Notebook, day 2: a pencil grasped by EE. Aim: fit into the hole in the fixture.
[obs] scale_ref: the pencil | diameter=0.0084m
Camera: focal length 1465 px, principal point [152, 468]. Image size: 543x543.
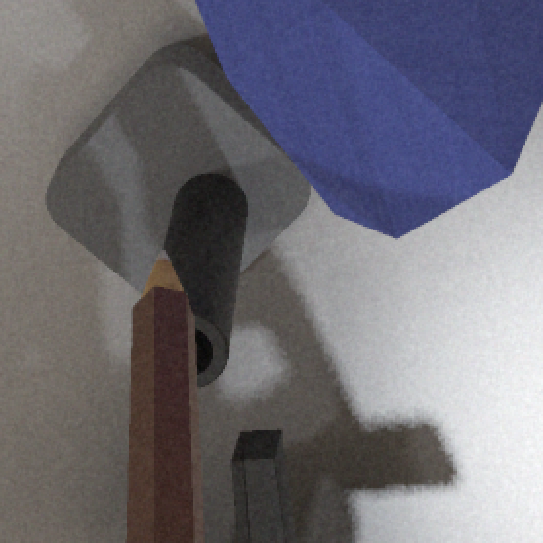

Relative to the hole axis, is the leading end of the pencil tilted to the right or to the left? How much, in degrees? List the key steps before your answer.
Leading end at [163, 252]
50 mm back along its center line: [165, 458]
If it were straight, that would be at [117, 440]
The difference has a component of 50.5 px to the right
At about 8.91 px/mm, that's 50.5 / 8.91 = 5.7 mm
Its tail end leans asin(5.7 / 50) = 7° that way, so its leading end points to the left
Answer: 7° left
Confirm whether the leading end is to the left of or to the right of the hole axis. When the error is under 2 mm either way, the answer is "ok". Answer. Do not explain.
Left
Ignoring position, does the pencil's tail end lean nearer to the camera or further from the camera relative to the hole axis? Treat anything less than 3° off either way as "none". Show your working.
Leading end at [163, 252]
50 mm back along its center line: [165, 458]
If it were straight, that would be at [117, 440]
The difference has a component of 8.6 px further from the camera
At about 7.46 px/mm, that's 8.6 / 7.46 = 1.2 mm
Its tail end leans asin(1.2 / 50) = 1° that way, so its leading end points nearer to the camera
Answer: none
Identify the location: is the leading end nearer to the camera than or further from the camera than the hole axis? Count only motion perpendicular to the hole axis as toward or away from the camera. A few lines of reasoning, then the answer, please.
Leading end at [163, 252], hole at [183, 351]
Gap along the axis ≈ 6.2 mm
Pushed straight in, it lands at [167, 233]
Its miss has a component of 111.8 px nearer to the camera
Scale that way ≈ 6.09 px/mm
Offset = 111.8 / 6.09 = 18.4 mm
Answer: Nearer
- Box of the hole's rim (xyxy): [154, 325, 213, 377]
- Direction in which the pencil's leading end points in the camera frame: [0.00, -0.58, 0.81]
